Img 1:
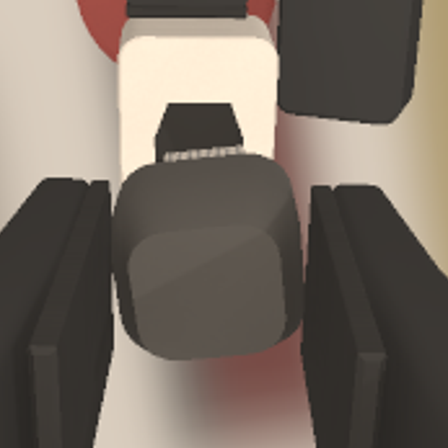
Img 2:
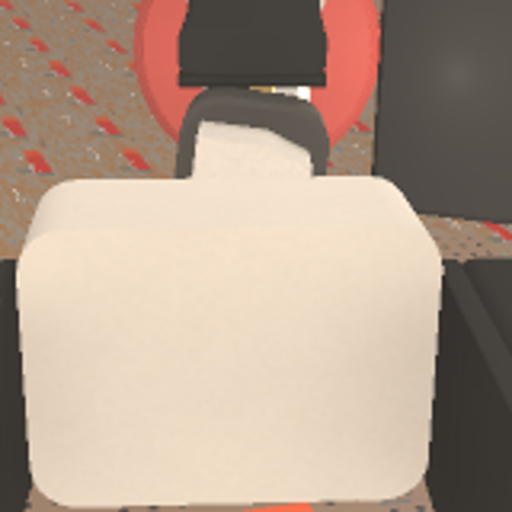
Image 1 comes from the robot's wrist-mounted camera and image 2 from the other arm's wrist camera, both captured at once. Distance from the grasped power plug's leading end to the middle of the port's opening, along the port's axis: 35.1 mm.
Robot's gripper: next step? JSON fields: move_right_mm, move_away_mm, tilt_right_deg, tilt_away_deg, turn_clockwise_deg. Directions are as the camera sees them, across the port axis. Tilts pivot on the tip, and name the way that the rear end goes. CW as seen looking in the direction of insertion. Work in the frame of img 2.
{"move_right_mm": -5.3, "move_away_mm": -0.5, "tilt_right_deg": -4, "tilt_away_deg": -4, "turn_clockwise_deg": 7}
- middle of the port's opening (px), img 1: (198,145)
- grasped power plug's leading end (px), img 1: (210,201)
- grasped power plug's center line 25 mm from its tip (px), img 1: (208,276)
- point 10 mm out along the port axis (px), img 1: (200,167)
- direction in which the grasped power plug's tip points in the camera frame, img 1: [0.01, -0.39, 0.92]
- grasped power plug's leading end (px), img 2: (248,201)
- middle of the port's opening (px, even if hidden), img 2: (217,302)
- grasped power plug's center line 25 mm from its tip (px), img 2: (250,162)
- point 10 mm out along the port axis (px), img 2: (213,270)
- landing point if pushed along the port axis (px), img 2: (270,298)
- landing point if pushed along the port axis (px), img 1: (201,116)

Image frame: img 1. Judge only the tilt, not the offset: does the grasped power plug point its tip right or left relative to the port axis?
right

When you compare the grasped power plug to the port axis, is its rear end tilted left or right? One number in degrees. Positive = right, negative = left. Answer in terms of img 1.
-2

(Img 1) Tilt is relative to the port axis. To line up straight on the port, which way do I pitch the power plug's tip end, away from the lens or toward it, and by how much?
Toward the lens, 5°

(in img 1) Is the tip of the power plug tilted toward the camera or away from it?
away
